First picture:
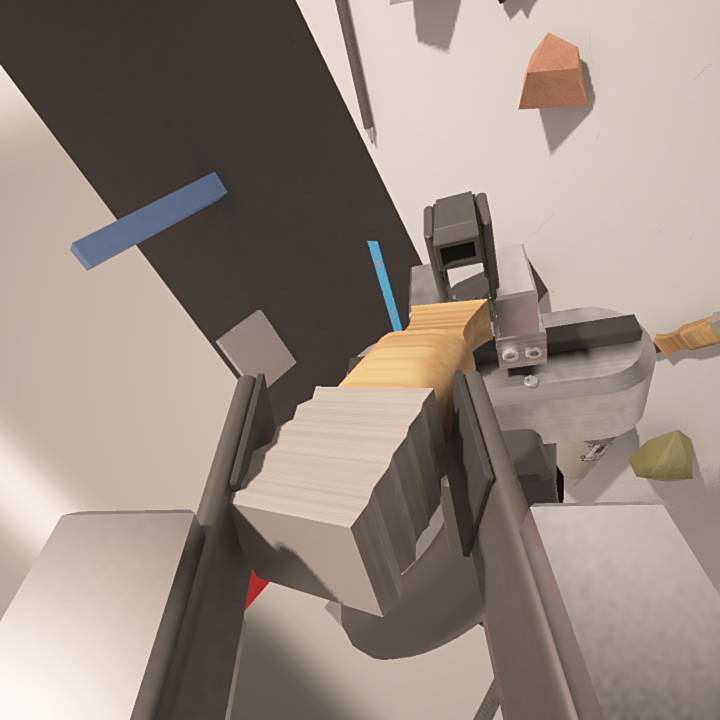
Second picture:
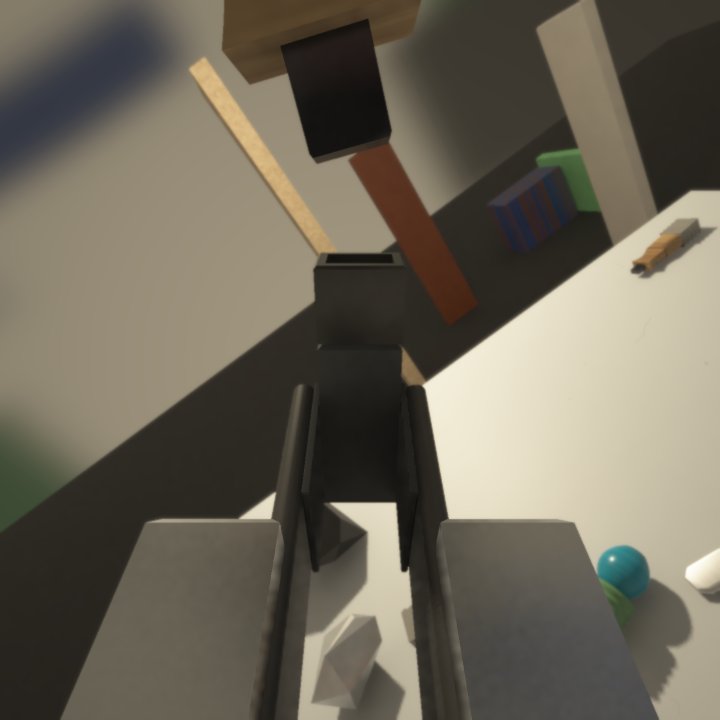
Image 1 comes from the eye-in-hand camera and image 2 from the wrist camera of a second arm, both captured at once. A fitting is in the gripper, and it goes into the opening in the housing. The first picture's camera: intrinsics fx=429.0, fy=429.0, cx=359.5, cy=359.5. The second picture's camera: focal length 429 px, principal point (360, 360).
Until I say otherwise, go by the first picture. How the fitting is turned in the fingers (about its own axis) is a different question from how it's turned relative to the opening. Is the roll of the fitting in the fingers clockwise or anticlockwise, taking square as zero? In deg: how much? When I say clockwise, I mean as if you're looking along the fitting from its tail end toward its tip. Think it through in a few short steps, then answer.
Across its tip, its midline runs from (446, 307) to (477, 304)
Square in the fingers, that would run from (446, 303) to (477, 308)
So it's rolled about 16° anticlockwise
Answer: Anticlockwise, 16 deg

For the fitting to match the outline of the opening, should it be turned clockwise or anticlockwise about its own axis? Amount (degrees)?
Clockwise, 1 deg

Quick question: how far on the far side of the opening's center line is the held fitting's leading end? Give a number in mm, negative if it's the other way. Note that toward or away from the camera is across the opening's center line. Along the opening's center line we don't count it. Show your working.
The first picture: tip at (461, 306), opening at (458, 254)
The second picture: tip at (351, 150), opening at (360, 258)
Let g be the gap along the axis, d the offset away from the first picture's camera, and s the offset to the right in the first picture
s ≈ 0.1 mm
In the first picture it looks 12.9 mm out along the axis: 0.39 g + 0.92 d = 12.9
In the second picture it looks 10.9 mm out along the axis: 0.97 g - 0.23 d - 0.03 s = 10.9
Solving: g = 13.2 mm, d = 8.4 mm
Answer: 8.4

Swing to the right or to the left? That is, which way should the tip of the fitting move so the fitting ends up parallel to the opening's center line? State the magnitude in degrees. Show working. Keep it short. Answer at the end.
Tip at (461, 306)
50 mm back along its center line: (385, 421)
If it were straight, that would be at (470, 457)
The difference has a component of 81.7 px to the left
At about 6.15 px/mm, that's 81.7 / 6.15 = 13.3 mm
Its tail end leans asin(13.3 / 50) = 15° that way, so its tip points to the right
Answer: Left, 15 deg

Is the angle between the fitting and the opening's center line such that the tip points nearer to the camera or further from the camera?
Further

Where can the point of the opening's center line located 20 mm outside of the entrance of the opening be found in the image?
(460, 288)

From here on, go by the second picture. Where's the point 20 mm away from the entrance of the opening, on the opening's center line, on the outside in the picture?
(360, 83)

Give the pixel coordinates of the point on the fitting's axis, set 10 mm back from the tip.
(325, 41)

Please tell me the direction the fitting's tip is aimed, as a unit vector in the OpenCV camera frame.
[0.25, 0.92, 0.29]

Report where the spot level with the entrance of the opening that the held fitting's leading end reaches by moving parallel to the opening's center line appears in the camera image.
(352, 275)

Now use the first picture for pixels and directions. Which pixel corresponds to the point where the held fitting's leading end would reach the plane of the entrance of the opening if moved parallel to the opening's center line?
(460, 282)
